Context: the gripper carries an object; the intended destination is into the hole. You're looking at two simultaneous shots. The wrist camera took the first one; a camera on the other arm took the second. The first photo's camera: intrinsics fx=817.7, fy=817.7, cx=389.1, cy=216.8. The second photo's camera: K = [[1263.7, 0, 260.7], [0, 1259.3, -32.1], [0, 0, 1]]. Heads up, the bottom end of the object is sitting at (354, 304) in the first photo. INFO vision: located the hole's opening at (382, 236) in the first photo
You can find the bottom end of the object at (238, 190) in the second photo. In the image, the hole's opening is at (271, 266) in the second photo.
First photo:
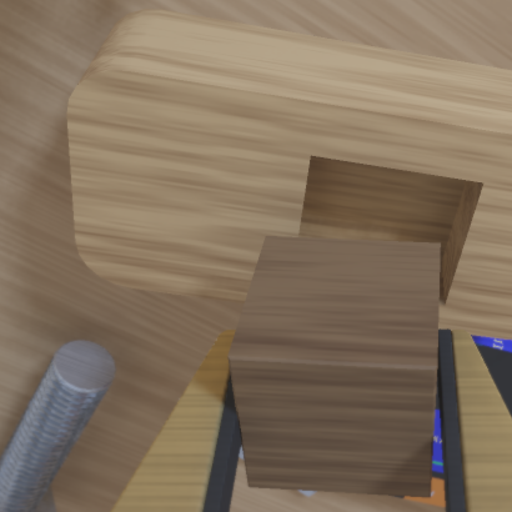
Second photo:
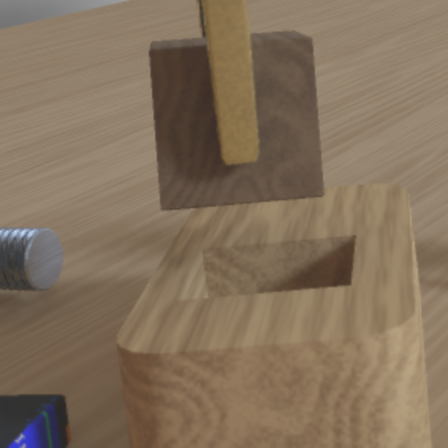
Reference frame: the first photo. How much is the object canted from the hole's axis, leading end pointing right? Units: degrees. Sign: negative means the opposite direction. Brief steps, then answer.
Leading end at (354, 304)
30 mm back along its center line: (335, 431)
If it were straight, that would be at (346, 438)
The difference has a component of 11.5 px left
At about 6.4 px/mm, that's 11.5 / 6.4 = 1.8 mm
Its rear end leans asin(1.8 / 30) = 3° that way, so its leading end points right
Final answer: 3

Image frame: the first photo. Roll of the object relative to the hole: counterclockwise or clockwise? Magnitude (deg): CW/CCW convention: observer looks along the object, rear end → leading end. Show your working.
Across its leading end, its midline runs from (275, 300) to (435, 307)
Matched to the hole, that would run from (275, 289) to (433, 318)
So it's rolled about 11° counterclockwise
Final answer: Counterclockwise, 11 degrees

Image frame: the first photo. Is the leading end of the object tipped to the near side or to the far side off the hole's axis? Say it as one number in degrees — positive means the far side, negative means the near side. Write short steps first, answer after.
Leading end at (354, 304)
30 mm back along its center line: (335, 431)
If it were straight, that would be at (346, 438)
The difference has a component of 5.8 px to the near side
At about 3.95 px/mm, that's 5.8 / 3.95 = 1.5 mm
Its rear end leans asin(1.5 / 30) = 3° that way, so its leading end points to the far side
Final answer: 3

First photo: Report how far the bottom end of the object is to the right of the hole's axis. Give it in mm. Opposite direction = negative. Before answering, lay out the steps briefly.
Leading end at (354, 304), hole at (382, 236)
Gap along the axis ≈ 14.6 mm
Pushed straight in, it lands at (357, 252)
Its miss has a component of 24.0 px left
Scale that way ≈ 5.05 px/mm
Offset = 24.0 / 5.05 = 4.8 mm
Final answer: -4.8

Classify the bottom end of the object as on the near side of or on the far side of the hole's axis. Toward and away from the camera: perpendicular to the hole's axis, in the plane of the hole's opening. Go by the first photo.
Far side
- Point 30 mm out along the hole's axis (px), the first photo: (379, 350)
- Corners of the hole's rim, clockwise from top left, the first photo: (310, 155), (483, 182), (444, 305), (291, 284)
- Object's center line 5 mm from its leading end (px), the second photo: (236, 165)
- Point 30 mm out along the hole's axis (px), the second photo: (252, 115)
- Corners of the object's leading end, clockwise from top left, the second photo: (163, 184), (304, 172), (322, 196), (163, 210)
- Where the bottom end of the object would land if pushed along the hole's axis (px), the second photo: (247, 262)

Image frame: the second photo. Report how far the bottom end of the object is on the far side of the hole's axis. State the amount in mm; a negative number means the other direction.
4.8

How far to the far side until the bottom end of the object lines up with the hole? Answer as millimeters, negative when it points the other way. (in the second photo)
-4.8
